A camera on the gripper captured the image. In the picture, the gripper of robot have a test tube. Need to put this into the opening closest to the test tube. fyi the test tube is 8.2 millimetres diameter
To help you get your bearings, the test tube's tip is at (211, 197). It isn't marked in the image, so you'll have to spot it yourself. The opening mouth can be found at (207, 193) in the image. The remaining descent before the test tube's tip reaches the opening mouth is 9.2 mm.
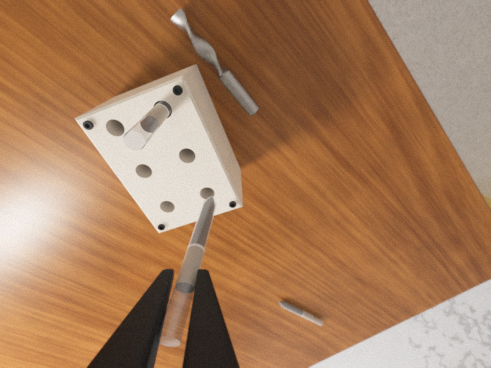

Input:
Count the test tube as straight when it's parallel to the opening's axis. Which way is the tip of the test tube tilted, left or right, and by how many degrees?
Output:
Right, 6 degrees
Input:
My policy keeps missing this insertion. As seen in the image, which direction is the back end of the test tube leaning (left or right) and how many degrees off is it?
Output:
Left, 6 degrees
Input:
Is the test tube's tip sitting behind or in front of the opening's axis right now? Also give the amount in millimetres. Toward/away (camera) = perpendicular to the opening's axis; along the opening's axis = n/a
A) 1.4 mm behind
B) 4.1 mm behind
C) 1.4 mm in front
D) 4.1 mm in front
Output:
D
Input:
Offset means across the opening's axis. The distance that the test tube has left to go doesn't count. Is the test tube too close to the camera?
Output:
Yes.
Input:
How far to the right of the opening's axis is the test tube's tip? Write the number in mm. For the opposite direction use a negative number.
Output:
3.2
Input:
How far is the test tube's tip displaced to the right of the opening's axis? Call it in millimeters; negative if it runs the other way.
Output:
3.2
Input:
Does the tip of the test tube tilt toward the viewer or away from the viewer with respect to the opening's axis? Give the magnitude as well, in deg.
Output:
toward, 5°
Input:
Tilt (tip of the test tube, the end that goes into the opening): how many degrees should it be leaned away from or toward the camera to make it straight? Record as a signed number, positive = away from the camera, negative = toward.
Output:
5°
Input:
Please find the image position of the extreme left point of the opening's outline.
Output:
(199, 192)
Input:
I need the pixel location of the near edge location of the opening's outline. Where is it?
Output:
(208, 187)
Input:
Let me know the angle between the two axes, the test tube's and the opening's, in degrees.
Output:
8°
